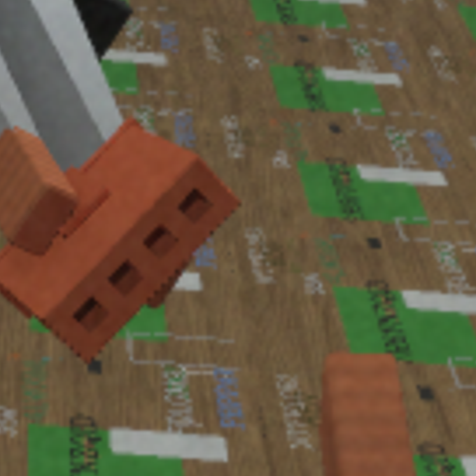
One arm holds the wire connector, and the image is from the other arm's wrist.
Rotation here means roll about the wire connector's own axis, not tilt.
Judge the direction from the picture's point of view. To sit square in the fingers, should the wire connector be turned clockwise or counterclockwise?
Counterclockwise

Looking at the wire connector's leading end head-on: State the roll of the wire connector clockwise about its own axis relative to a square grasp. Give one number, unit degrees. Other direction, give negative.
18.5
